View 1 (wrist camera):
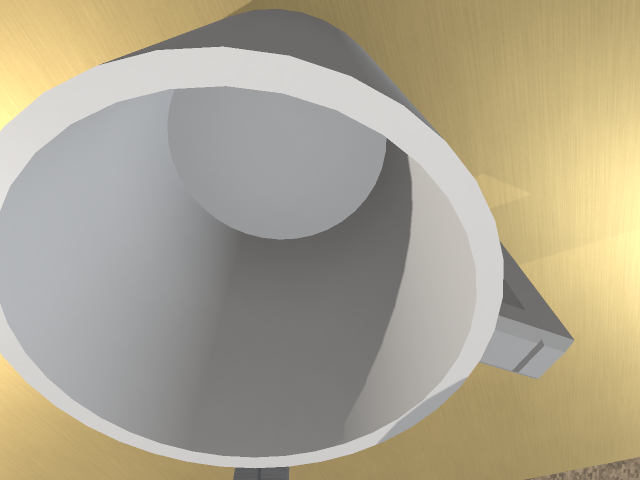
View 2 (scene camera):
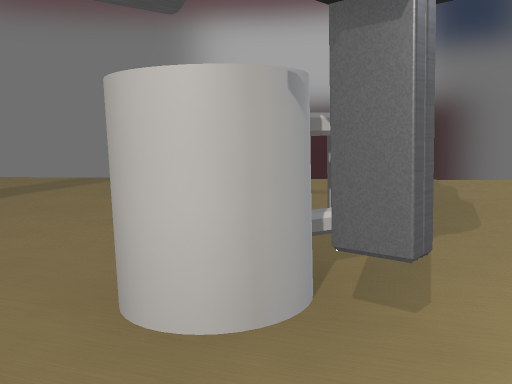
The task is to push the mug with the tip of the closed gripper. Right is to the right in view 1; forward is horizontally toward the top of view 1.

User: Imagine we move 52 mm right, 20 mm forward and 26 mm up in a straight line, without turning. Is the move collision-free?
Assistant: Yes.
